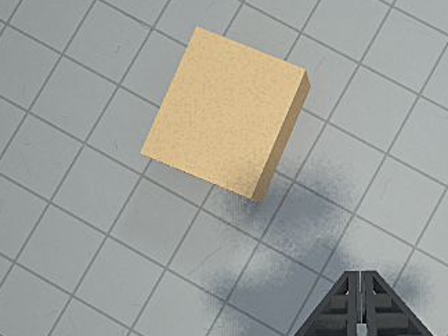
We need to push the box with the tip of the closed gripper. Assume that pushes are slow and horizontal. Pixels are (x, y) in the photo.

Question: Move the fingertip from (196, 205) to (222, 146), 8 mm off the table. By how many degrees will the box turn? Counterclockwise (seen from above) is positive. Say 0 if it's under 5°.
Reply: 0
